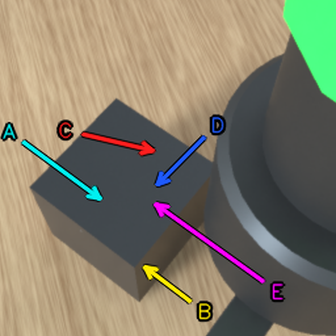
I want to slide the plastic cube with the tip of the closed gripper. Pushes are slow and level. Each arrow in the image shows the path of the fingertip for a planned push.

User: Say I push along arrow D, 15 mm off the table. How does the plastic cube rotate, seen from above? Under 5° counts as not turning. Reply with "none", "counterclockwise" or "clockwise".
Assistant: none
